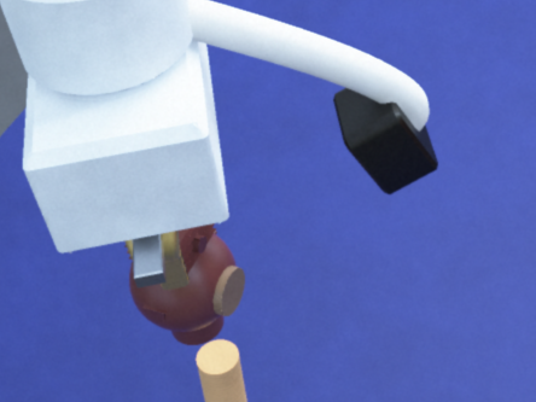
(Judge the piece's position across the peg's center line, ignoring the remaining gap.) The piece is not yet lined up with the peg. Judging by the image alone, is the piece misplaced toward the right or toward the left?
Toward the left
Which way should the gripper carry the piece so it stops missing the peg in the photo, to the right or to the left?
It should carry it to the right.
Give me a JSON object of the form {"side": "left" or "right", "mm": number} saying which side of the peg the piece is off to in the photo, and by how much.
{"side": "left", "mm": 5.4}
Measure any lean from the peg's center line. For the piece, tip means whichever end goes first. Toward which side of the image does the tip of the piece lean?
Right
